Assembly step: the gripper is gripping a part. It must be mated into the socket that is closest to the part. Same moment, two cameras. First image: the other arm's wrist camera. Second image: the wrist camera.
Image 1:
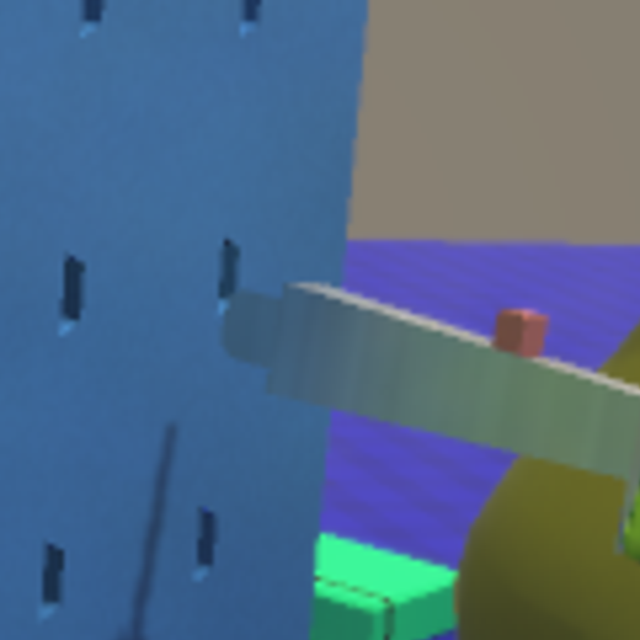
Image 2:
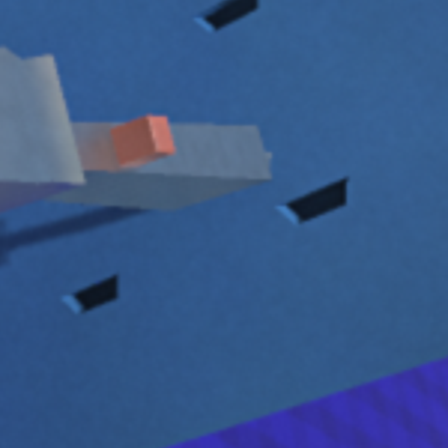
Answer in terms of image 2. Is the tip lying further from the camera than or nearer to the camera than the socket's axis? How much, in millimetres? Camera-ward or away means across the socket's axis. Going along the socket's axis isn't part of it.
2.7 mm further
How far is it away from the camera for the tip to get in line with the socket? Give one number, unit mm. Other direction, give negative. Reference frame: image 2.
-2.7
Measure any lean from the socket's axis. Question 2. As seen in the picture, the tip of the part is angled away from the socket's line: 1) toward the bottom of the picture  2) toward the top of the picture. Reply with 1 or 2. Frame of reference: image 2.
1
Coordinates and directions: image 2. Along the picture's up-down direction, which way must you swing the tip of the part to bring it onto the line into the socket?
Upward
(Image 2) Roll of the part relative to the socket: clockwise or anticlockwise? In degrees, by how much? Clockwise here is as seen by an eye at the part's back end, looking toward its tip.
6° clockwise
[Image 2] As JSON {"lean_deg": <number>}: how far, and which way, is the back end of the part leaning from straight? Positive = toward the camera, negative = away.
{"lean_deg": -2}
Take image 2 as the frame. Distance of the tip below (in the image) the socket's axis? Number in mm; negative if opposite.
-2.8
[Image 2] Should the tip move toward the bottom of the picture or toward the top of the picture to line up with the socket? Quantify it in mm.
2.8 mm down
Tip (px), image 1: x=228, y=319
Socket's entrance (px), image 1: x=228, y=275
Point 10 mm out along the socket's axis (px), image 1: x=353, y=303
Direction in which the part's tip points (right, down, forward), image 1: [-0.65, -0.20, 0.74]
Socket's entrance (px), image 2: x=315, y=203
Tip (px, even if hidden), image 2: x=251, y=170
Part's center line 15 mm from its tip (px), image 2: x=142, y=165
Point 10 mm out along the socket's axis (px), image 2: x=260, y=215
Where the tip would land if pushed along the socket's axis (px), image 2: x=268, y=168
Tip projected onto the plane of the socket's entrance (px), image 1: x=191, y=310
